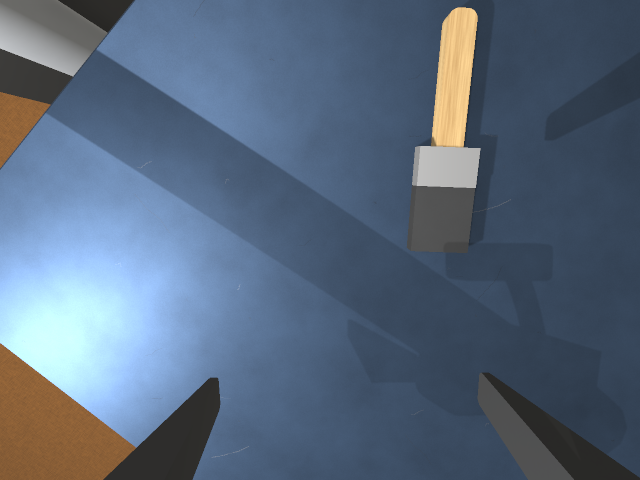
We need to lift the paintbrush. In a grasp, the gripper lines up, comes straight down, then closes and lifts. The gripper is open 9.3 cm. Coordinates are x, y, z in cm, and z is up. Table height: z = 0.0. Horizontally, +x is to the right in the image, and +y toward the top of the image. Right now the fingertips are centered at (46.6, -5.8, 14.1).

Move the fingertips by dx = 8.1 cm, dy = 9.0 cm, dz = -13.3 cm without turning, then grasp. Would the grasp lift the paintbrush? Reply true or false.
true

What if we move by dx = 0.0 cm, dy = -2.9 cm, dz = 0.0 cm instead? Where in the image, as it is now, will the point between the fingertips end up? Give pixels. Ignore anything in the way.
(347, 459)

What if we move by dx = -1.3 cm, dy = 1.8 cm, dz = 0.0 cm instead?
(311, 343)

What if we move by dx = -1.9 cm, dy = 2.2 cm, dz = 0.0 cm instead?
(294, 331)

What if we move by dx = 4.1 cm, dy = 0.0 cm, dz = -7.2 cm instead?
(411, 312)

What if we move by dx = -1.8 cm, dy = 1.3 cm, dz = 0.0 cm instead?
(299, 356)

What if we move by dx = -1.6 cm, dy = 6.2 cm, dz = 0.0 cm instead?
(301, 216)

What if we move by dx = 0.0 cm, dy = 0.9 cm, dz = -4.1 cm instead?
(341, 318)

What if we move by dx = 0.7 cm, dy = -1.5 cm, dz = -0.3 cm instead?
(366, 418)
